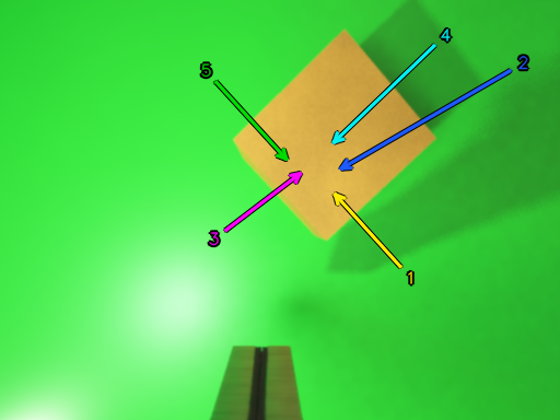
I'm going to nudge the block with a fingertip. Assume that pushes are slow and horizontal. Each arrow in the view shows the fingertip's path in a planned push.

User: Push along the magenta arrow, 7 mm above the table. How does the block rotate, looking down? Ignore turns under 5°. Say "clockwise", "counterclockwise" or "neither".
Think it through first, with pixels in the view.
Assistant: The push goes from (225, 230) to (300, 173).
In the view, it goes mostly right.
The center of mass is at (327, 149). Projected to the push's height, it's at (324, 154).
The push's line passes through the center of mass.
Pushing right, through the center of mass, slides it with almost no turn.
Answer: neither
